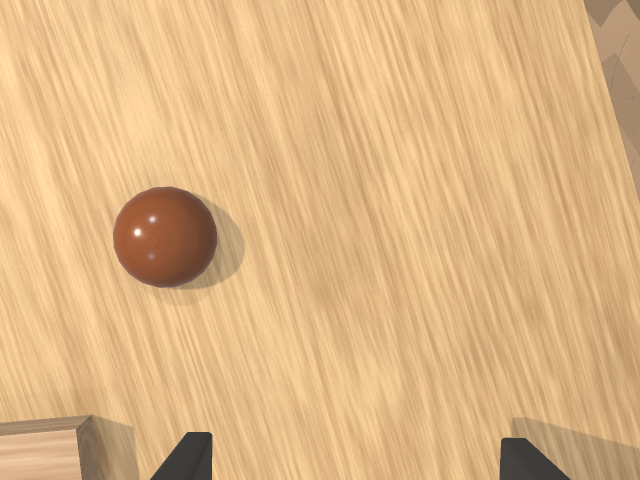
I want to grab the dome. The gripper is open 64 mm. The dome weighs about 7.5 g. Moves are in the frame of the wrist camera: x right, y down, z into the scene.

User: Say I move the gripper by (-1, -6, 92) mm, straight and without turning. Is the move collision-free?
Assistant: No

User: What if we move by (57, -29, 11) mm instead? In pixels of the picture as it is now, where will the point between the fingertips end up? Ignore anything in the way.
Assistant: (587, 339)
